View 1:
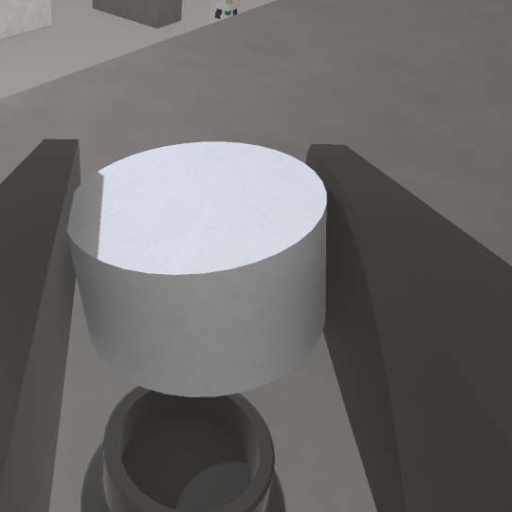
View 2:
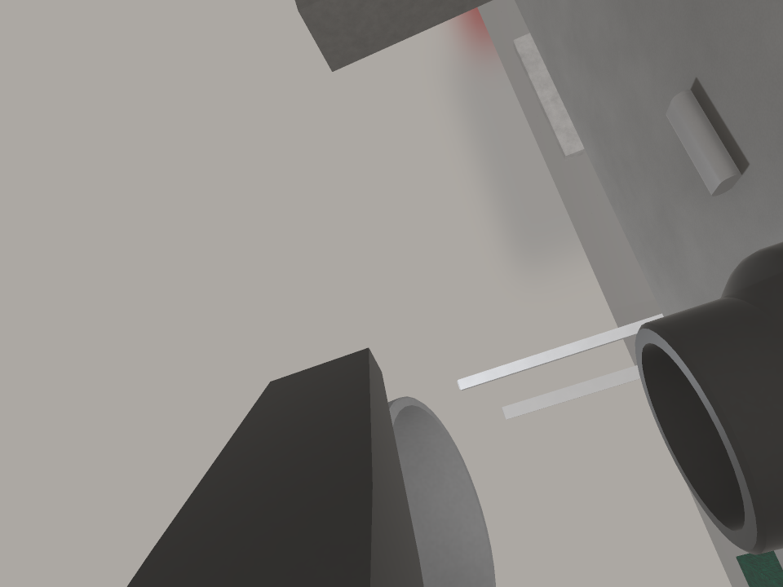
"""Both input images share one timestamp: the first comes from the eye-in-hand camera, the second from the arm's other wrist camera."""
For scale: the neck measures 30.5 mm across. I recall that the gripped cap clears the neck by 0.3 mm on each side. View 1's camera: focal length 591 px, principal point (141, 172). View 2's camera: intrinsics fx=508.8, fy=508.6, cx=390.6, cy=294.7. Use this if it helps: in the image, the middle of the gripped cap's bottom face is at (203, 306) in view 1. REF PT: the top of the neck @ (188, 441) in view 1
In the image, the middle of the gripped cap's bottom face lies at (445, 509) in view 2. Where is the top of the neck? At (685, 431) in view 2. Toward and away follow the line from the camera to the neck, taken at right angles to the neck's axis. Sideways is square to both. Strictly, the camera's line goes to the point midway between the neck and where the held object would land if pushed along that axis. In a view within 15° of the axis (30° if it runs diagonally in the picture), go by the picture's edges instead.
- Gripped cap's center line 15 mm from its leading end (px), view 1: (194, 218)
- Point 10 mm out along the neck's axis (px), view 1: (192, 405)
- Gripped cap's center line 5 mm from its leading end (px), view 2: (414, 519)
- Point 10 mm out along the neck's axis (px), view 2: (611, 452)
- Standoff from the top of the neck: 34 mm
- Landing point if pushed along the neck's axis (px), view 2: (691, 440)
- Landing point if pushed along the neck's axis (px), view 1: (188, 448)

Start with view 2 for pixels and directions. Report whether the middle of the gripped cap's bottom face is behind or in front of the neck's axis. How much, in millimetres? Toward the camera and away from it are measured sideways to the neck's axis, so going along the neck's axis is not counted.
In front, 1 mm

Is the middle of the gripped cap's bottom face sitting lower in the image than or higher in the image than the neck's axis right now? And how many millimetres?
Lower, 1 mm

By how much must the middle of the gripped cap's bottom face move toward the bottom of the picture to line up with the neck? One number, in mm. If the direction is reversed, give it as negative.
-1

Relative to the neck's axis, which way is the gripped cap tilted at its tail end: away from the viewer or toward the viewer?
Away

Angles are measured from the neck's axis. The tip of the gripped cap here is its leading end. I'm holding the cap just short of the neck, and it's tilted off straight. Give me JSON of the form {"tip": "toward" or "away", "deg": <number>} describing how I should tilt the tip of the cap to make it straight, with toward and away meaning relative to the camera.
{"tip": "away", "deg": 10}

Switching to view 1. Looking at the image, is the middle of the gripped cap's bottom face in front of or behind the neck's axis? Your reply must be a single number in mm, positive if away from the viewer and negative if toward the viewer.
-1

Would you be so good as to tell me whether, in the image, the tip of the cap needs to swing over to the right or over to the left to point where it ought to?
It needs to swing 10° over to the left.

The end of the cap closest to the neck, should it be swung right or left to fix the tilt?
It should be swung left.
